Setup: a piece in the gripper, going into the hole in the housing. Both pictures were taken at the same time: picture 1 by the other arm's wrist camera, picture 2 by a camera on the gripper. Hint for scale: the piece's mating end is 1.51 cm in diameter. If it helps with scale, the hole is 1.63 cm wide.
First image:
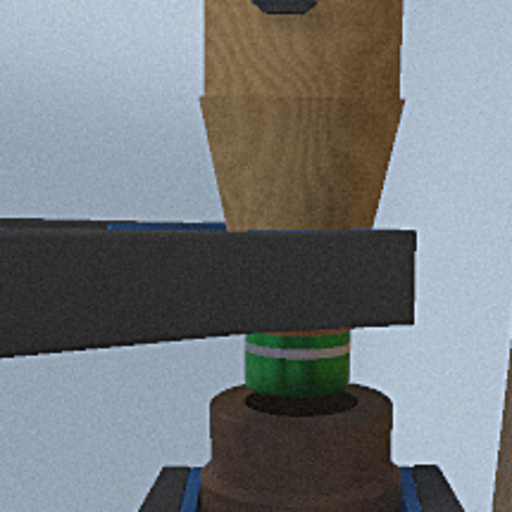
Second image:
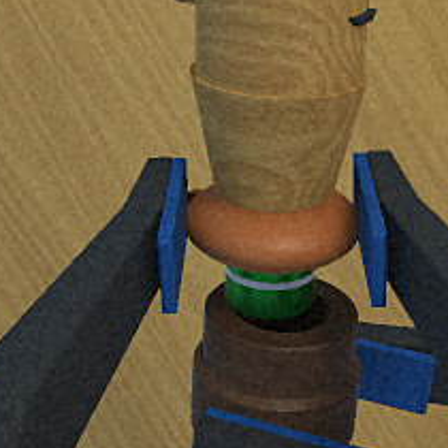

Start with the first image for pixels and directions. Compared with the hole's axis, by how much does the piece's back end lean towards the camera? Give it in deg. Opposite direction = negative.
-2

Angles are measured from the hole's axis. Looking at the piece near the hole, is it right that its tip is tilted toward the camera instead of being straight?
Yes

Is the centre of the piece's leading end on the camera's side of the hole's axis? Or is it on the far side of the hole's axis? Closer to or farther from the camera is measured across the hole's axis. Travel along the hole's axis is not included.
far side

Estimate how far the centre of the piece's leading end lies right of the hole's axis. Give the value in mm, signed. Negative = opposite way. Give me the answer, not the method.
-0.7

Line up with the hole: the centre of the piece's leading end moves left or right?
right
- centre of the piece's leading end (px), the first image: (296, 385)
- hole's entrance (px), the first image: (301, 400)
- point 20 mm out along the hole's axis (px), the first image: (301, 259)
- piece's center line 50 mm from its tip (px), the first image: (303, 13)
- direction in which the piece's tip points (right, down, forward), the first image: [-0.02, 0.96, 0.30]
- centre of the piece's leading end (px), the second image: (269, 298)
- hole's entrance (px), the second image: (281, 307)
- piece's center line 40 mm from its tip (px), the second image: (279, 69)
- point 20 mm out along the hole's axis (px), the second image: (290, 199)
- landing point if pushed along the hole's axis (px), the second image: (268, 306)
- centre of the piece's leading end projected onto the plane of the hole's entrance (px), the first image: (296, 396)
